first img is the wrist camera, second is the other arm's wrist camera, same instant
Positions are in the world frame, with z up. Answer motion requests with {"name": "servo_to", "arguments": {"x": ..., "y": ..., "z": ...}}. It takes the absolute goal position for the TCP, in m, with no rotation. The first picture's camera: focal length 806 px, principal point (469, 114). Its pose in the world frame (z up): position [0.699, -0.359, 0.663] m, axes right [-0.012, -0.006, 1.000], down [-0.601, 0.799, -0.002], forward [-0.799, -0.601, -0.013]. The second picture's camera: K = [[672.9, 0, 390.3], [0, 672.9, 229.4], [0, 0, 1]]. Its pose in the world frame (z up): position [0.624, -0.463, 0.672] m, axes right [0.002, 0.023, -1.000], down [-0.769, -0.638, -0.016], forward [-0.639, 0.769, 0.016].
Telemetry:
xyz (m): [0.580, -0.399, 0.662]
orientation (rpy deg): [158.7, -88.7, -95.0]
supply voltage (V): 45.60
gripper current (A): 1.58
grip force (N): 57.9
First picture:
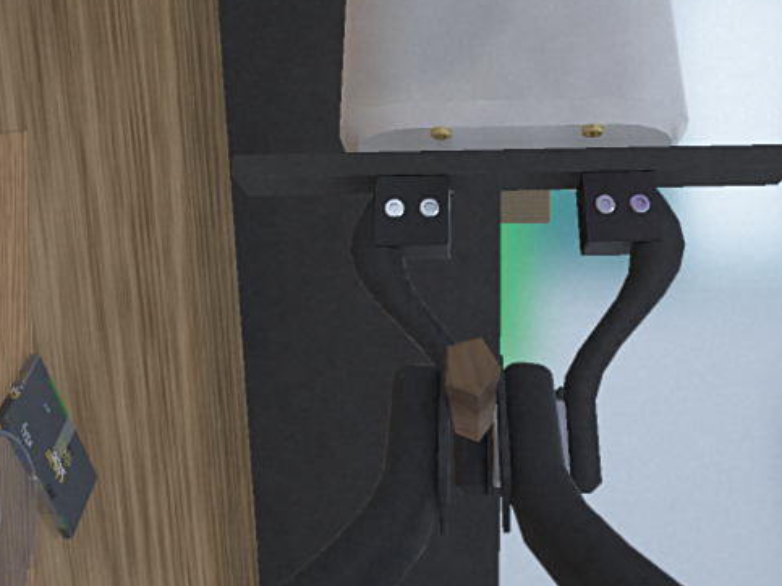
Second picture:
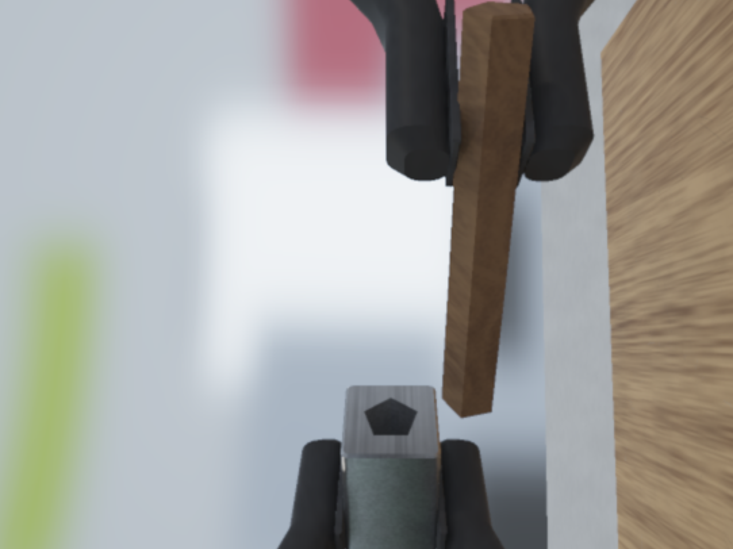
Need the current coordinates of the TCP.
[0.580, -0.399, 0.662]
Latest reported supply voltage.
45.60 V
